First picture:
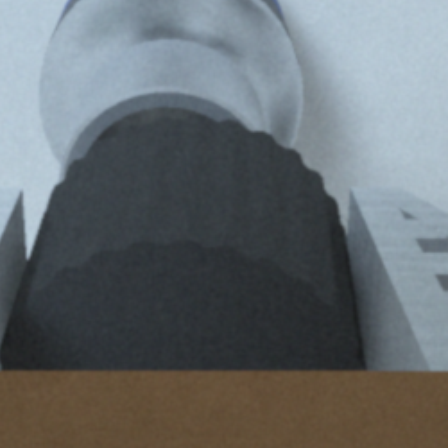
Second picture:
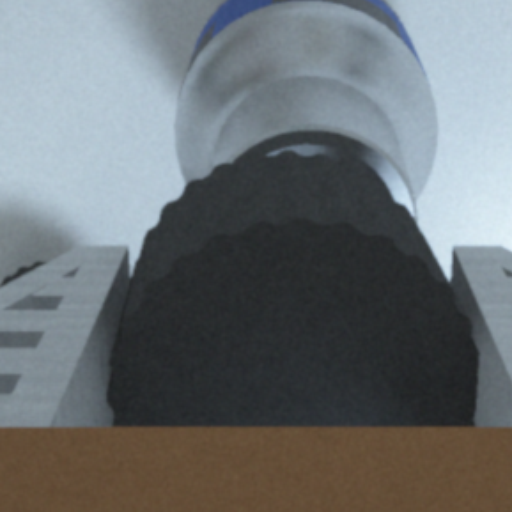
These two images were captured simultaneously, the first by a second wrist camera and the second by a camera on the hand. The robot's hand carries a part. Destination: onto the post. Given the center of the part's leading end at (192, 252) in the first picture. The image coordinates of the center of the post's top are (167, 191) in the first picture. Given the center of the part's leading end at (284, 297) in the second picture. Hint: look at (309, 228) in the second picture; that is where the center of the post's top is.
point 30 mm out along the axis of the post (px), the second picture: (316, 385)
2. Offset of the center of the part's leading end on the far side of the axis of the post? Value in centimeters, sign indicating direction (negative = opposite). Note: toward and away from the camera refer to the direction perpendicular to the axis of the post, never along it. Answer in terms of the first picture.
0.0
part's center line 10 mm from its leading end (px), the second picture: (289, 342)
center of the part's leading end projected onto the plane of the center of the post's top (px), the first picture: (191, 187)
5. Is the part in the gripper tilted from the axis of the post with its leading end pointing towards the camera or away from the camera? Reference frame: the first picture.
towards
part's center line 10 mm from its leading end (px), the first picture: (186, 318)
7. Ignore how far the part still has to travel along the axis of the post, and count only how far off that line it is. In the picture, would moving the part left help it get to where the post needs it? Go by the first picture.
Yes
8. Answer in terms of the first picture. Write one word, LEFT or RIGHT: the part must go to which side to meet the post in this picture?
LEFT
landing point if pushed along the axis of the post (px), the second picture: (285, 231)
